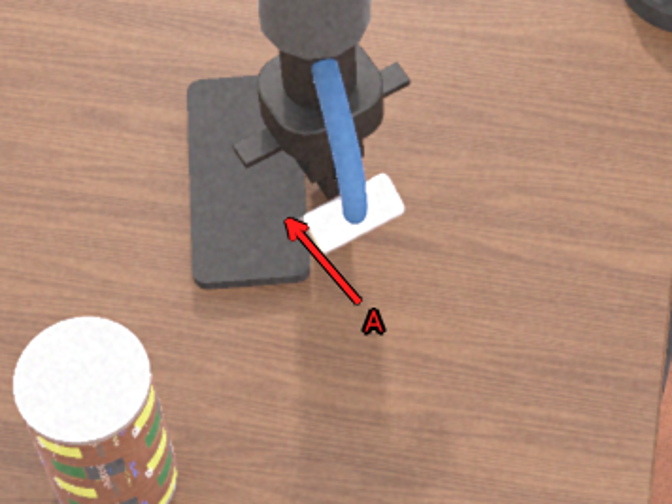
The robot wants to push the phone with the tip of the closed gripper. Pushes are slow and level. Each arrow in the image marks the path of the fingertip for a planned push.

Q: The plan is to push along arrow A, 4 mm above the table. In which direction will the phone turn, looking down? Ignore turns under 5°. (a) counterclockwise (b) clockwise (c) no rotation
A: b
